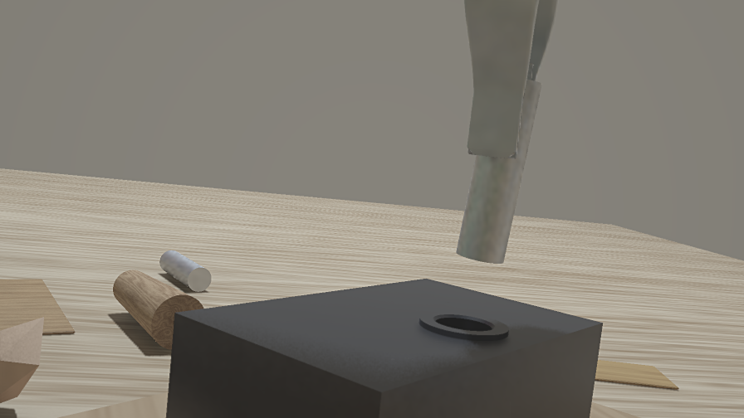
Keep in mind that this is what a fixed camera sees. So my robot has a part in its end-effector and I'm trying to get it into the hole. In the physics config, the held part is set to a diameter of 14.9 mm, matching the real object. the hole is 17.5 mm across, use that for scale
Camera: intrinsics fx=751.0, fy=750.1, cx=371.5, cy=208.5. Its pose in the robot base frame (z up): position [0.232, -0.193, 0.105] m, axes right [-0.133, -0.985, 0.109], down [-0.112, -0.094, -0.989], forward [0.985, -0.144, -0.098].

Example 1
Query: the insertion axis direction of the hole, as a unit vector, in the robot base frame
[0.00, 0.00, -1.00]
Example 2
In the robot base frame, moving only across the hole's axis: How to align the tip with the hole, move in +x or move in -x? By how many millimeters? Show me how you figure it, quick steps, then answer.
Move right ≈ -2.3 mm, along [-0.29, -0.96, 0.00]
Move away from the camera ≈ -3.6 mm, along [0.96, -0.29, 0.00]
x: -2.3 × -0.29 + -3.6 × 0.96 = -2.8 mm
Final answer: -x, 2.8 mm
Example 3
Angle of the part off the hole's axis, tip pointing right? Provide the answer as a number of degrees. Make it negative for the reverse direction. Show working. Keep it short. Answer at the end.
Tip at [479, 257]
20 mm back along its center line: [493, 194]
If it were straight, that would be at [487, 193]
The difference has a component of 5.4 px right
At about 3.3 px/mm, that's 5.4 / 3.3 = 1.6 mm
Its tail end leans asin(1.6 / 20) = 5° that way, so its tip points left
Final answer: -5
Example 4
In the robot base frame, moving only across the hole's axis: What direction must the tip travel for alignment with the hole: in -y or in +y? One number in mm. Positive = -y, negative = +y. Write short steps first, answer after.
Move right ≈ -2.3 mm, along [-0.29, -0.96, 0.00]
Move away from the camera ≈ -3.6 mm, along [0.96, -0.29, 0.00]
y: -2.3 × -0.96 + -3.6 × -0.29 = 3.3 mm
Final answer: -3.3
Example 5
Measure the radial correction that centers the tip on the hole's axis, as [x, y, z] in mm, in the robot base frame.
[-2.8, 3.2, 0.0]
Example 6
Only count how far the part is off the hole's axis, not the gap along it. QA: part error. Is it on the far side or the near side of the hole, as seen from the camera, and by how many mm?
Far side, 3.6 mm
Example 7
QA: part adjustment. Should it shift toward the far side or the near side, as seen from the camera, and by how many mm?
Near side, 3.6 mm
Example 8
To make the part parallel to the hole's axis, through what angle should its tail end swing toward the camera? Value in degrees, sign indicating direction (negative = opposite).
-1
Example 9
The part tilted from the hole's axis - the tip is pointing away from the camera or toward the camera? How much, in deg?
Away, 1°
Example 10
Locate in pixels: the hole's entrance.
[464, 322]
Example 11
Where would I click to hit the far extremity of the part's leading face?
[480, 253]
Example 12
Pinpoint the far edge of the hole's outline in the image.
[464, 316]
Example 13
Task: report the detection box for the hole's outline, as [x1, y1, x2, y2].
[435, 315, 492, 330]
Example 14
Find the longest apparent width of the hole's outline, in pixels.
57 px
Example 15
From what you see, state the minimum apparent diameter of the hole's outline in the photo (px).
13 px
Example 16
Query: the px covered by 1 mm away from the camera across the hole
0.8
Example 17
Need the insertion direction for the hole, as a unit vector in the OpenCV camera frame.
[-0.11, 0.99, 0.10]
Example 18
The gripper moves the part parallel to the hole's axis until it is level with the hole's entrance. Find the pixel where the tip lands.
[471, 320]
